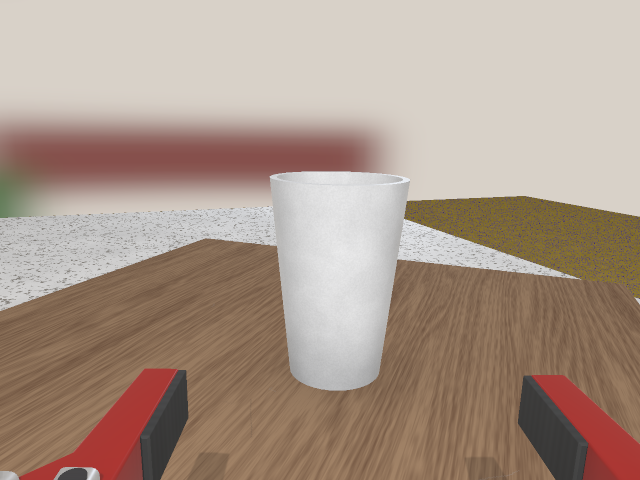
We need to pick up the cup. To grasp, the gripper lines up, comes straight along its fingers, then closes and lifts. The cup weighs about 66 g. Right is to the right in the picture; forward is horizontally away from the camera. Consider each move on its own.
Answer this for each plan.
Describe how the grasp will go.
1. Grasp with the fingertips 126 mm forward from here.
It's held firmly, and lifts cleanly.
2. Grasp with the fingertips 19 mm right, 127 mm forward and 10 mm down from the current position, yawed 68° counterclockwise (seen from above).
It slips out as the fingers close.
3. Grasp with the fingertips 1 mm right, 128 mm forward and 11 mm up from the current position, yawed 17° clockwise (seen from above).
It's held firmly, and lifts cleanly.
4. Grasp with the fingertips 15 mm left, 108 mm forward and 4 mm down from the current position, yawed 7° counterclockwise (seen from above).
A finger catches its edge, and pushes it aside.
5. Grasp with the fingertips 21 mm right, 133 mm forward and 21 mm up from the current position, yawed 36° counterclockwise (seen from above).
A finger hits the cup on the way in.
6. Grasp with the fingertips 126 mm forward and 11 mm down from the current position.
It's held firmly, and lifts cleanly.
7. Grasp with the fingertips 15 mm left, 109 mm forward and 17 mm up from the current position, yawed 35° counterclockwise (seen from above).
A finger hits the cup on the way in.
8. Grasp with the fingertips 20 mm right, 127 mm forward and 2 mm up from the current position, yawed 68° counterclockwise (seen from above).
A finger catches its edge, and pushes it aside.
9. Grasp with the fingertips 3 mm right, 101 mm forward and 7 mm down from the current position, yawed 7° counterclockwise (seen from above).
The fingers miss it, and close on air.
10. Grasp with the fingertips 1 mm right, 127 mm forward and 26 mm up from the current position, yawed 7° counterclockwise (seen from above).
It's held firmly, and lifts cleanly.
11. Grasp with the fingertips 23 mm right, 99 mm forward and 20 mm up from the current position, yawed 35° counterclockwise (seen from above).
The fingers miss it, and close on air.
